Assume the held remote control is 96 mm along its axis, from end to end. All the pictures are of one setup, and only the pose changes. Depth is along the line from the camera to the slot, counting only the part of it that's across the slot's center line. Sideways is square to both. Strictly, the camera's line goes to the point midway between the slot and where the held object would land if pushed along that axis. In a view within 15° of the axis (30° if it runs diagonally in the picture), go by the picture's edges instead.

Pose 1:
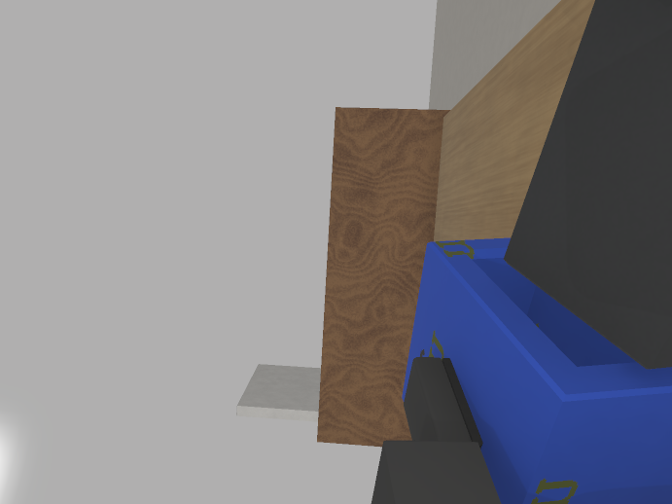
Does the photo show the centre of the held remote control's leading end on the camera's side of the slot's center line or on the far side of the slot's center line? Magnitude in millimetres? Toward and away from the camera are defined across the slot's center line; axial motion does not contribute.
camera's side, 6.0 mm
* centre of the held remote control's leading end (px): (595,306)
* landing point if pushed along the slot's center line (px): (590,317)
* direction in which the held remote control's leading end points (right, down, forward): [-0.09, 0.86, 0.51]

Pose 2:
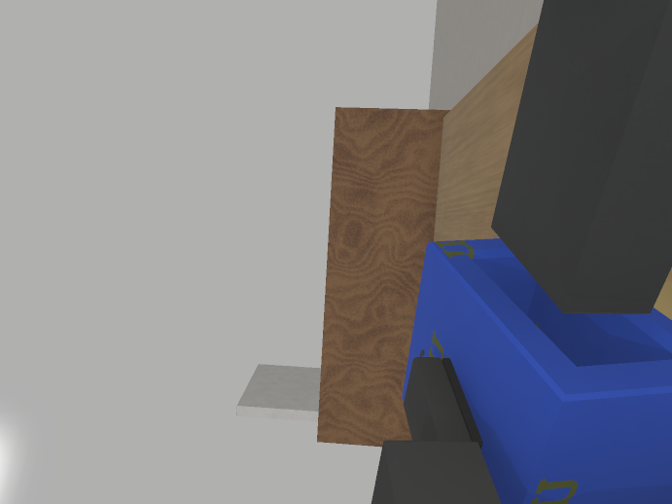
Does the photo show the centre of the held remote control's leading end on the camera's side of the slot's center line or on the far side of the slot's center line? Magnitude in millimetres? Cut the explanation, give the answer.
far side, 1.2 mm
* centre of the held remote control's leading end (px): (556,266)
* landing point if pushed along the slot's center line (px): (549,288)
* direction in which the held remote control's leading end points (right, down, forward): [0.00, 0.86, 0.51]

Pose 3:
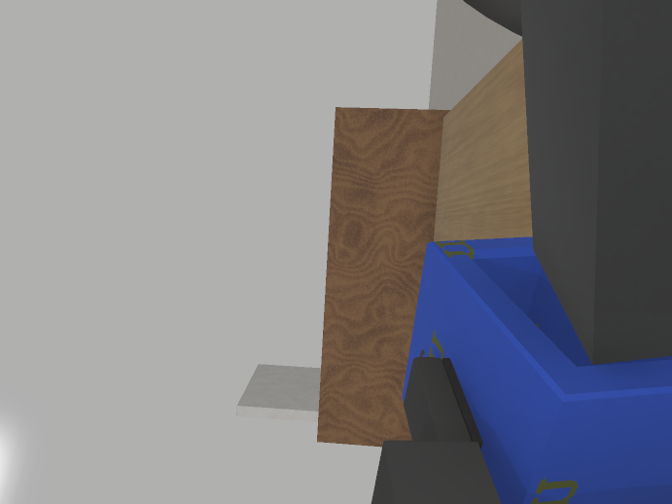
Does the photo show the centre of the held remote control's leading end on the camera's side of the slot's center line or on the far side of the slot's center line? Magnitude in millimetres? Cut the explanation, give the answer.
camera's side, 3.2 mm
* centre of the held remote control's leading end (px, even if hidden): (601,295)
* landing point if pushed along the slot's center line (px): (595,311)
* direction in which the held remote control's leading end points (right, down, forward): [0.31, 0.79, 0.52]

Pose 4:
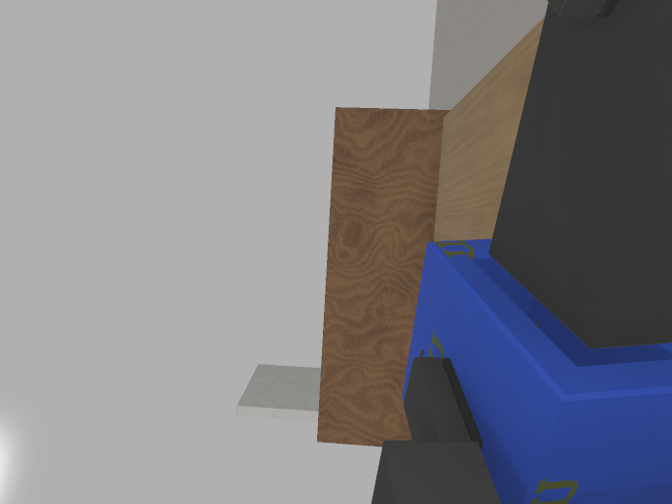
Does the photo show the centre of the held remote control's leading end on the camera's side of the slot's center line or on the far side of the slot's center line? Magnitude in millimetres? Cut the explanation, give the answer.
camera's side, 0.3 mm
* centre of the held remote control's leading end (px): (564,294)
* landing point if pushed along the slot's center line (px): (564,295)
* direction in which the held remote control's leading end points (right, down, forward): [0.00, 0.86, 0.51]

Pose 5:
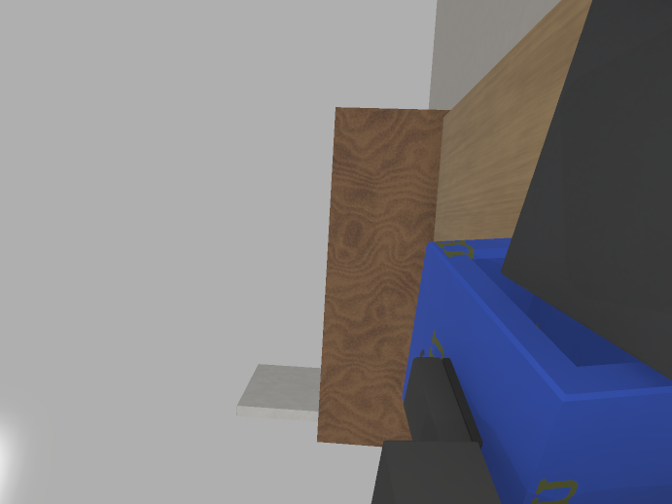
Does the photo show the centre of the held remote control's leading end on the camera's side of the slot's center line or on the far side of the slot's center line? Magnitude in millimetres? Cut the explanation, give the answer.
camera's side, 7.3 mm
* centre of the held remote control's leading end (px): (602,316)
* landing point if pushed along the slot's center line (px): (598,323)
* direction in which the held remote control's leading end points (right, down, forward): [-0.08, 0.87, 0.49]

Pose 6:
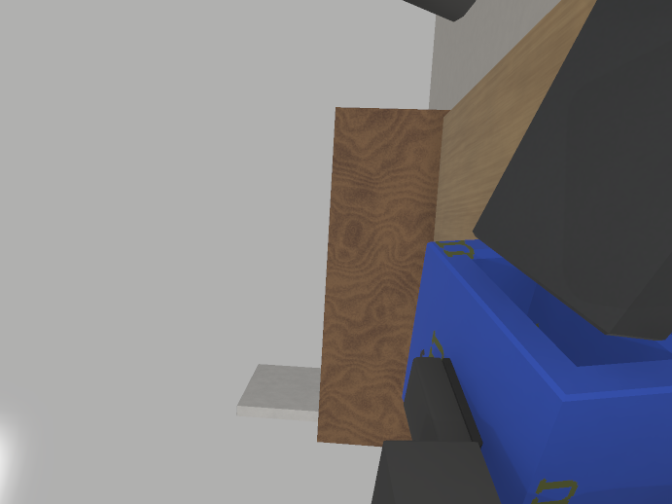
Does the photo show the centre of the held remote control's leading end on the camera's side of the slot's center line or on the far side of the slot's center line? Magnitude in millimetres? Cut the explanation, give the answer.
camera's side, 4.6 mm
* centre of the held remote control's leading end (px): (554,282)
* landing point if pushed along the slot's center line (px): (548,302)
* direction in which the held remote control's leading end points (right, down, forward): [-0.30, 0.83, 0.47]

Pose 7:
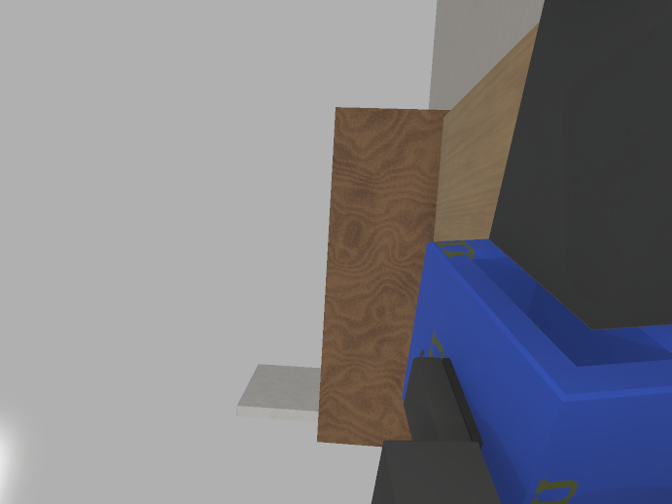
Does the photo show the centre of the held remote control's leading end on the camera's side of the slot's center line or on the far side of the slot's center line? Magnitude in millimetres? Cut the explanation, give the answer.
0.0 mm
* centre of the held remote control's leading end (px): (566,278)
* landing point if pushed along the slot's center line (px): (560,293)
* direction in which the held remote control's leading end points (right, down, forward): [0.00, 0.86, 0.51]

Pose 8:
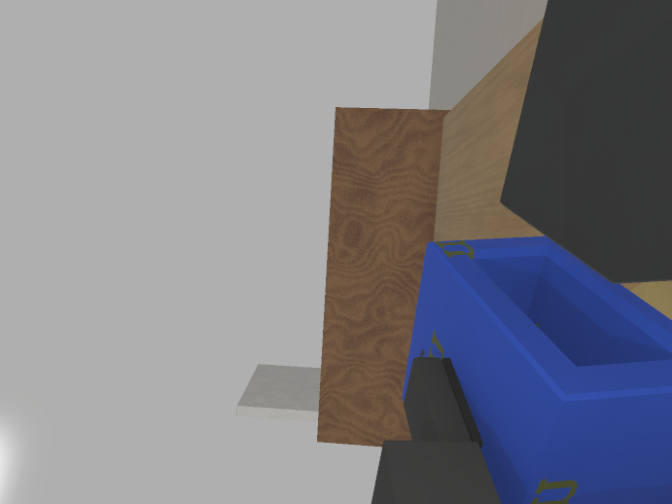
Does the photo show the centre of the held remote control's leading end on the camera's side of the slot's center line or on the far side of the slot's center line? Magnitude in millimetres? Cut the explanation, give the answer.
far side, 0.5 mm
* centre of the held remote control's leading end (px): (582,237)
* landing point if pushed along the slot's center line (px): (563,293)
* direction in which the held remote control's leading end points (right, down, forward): [0.00, 0.86, 0.51]
